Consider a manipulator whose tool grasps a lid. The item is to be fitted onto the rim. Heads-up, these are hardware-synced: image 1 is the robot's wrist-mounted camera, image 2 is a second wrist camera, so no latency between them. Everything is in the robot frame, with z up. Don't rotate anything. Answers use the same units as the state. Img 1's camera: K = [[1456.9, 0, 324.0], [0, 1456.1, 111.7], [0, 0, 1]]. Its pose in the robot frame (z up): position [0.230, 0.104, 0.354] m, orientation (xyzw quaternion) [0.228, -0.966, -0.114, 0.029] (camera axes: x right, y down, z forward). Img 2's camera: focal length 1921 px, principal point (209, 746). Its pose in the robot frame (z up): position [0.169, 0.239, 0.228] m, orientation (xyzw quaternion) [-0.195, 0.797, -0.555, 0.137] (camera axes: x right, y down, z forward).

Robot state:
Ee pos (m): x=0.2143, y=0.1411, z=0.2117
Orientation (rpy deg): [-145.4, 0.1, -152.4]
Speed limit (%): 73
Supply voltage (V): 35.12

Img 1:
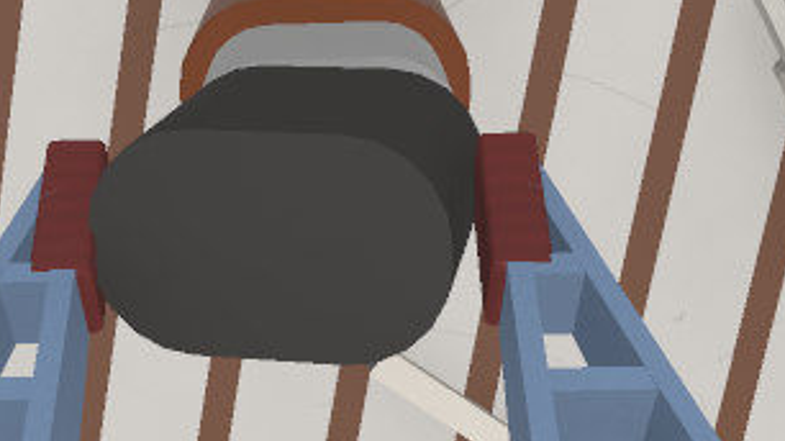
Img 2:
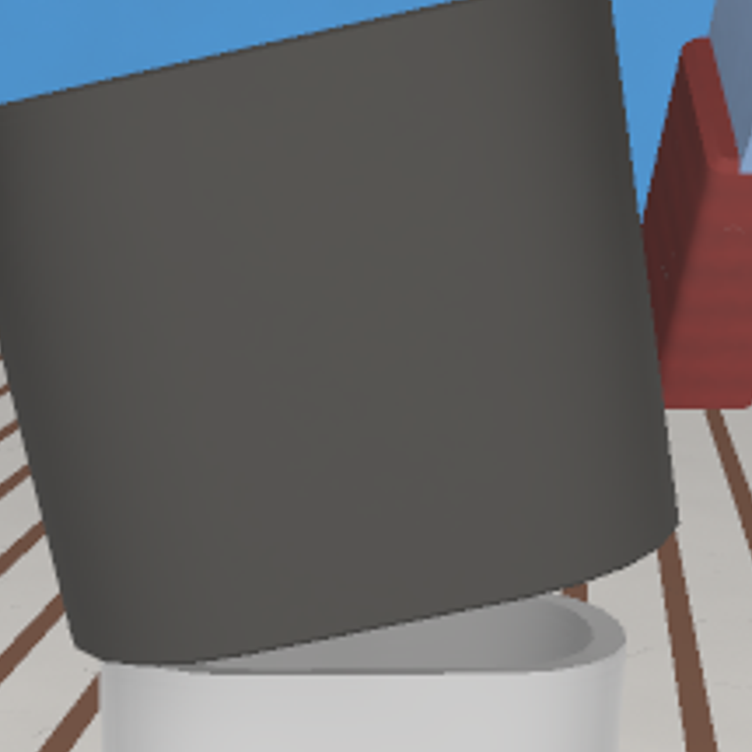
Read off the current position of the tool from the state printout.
x=0.2143, y=0.1411, z=0.2117

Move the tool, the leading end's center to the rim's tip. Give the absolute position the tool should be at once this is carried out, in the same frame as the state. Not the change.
x=0.2155, y=0.1394, z=0.2079
